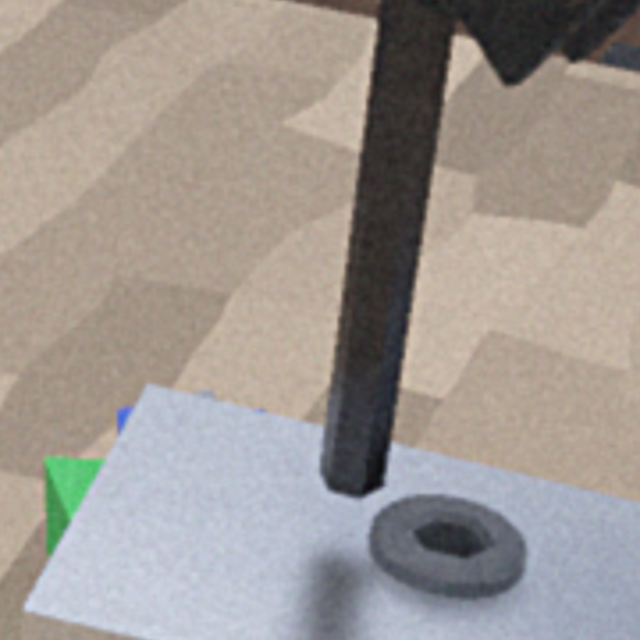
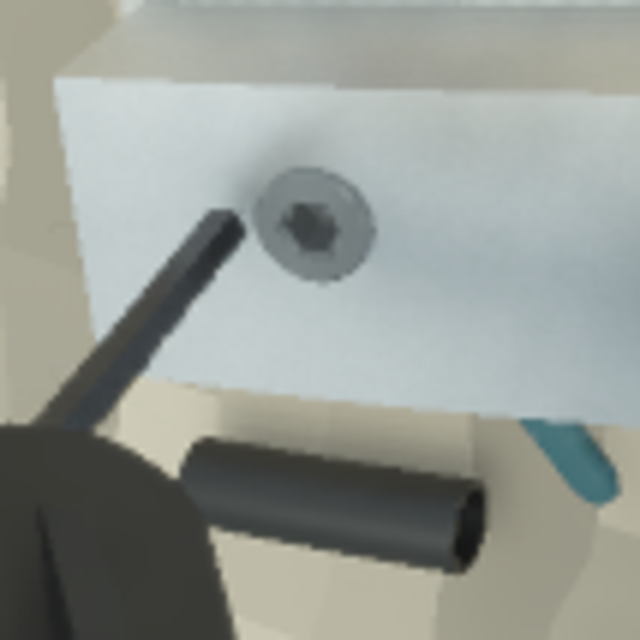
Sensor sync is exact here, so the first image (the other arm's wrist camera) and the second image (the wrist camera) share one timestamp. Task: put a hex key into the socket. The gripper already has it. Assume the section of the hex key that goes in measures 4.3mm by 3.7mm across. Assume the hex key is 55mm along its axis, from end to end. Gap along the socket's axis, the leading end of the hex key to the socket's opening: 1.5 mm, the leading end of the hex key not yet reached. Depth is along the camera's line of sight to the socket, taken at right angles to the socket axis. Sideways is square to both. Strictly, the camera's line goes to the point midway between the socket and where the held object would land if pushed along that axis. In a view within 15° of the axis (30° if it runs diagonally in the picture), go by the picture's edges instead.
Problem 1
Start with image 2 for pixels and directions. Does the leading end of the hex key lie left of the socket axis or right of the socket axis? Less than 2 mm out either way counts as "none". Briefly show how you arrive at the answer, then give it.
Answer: Tip at (225, 227), socket at (310, 230)
Gap along the axis ≈ 1.5 mm
Pushed straight in, it lands at (232, 219)
Its miss has a component of 67.1 px left
Scale that way ≈ 12.09 px/mm
Offset = 67.1 / 12.09 = 5.6 mm
So: Left
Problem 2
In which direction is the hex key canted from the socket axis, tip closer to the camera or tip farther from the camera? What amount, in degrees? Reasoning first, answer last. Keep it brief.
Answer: If it were straight, the hex key would be seen about 37° from end-on
It's seen about 40° from end-on
Its tail end leans 40 - 37 = 3° farther from the camera, so its tip points closer to the camera
So: Closer, 3°
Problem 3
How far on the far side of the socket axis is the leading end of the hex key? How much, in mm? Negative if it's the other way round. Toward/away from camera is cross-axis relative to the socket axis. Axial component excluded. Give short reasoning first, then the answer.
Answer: Image 2: tip at (225, 227), socket at (310, 230)
Image 1: tip at (351, 482), socket at (450, 533)
Let g be the gap along the axis, d the offset away from image 2's camera, and s the offset to the right in image 2
s ≈ -5.5 mm
In image 2 it looks 4.0 mm out along the axis: 0.58 g + 0.82 d + 0.03 s = 4.0
In image 1 it looks 1.8 mm out along the axis: 0.86 g - 0.36 d - 0.35 s = 1.8
Solving: g = 1.5 mm, d = 4.0 mm
So: 4.0
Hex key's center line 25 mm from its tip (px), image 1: (406, 96)
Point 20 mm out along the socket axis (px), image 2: (210, 356)
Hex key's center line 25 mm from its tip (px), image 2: (84, 402)
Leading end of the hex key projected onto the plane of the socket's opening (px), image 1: (347, 503)
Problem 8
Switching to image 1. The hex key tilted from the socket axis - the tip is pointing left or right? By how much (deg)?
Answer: Right, 1°
